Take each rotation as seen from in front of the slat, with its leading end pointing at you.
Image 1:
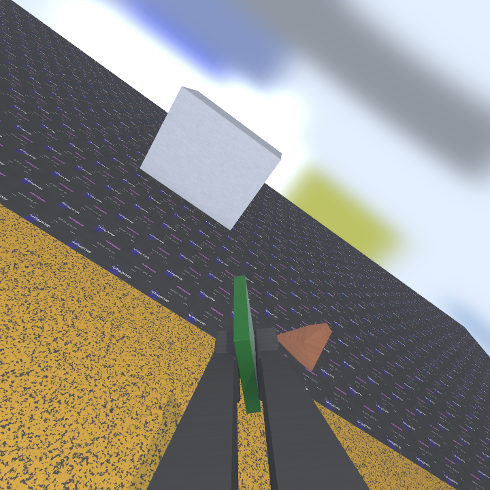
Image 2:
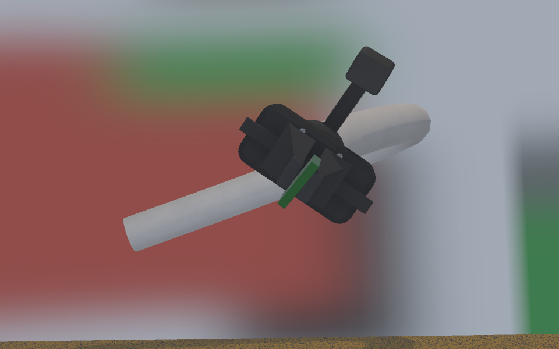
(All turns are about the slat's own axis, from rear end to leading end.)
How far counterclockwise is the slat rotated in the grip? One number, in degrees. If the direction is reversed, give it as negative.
-5
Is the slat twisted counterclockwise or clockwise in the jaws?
clockwise
